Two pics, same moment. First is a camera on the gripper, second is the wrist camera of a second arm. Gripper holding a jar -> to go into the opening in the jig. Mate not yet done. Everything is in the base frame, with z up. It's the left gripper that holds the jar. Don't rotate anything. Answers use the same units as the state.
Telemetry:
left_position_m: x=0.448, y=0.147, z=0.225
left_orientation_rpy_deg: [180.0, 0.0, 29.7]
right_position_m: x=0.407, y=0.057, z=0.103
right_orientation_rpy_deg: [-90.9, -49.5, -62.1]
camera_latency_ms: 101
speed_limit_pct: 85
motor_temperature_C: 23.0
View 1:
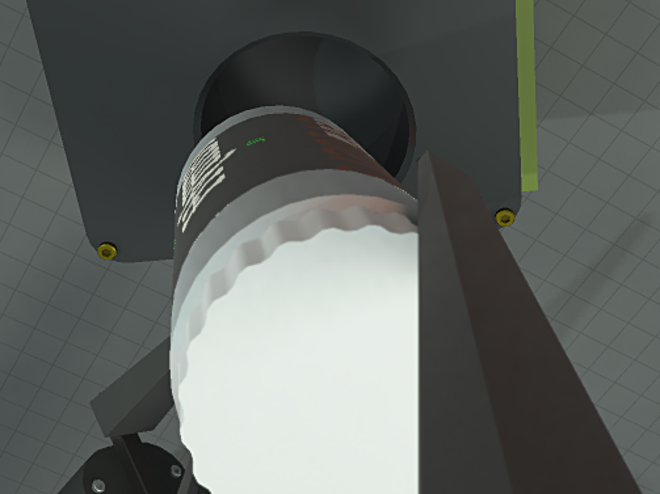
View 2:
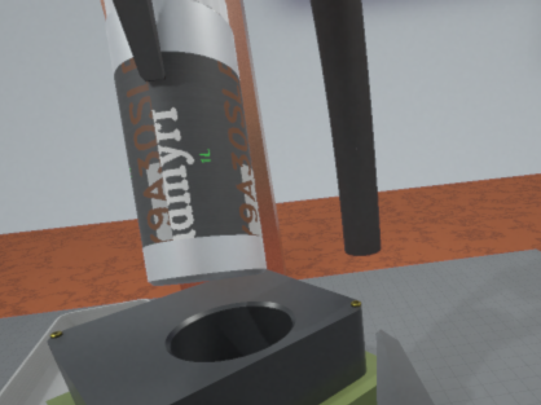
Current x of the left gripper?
0.448 m

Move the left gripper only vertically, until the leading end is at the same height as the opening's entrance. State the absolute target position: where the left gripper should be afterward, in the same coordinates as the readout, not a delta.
x=0.448, y=0.147, z=0.195
